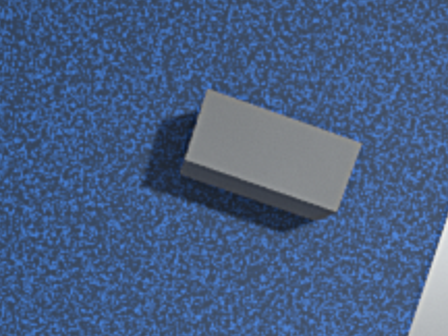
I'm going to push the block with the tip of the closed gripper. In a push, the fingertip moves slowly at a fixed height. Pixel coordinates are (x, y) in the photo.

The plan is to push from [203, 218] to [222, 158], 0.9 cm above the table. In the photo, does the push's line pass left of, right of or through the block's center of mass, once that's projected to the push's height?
Left of it

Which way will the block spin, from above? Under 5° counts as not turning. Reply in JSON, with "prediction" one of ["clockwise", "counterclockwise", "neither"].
{"prediction": "clockwise"}
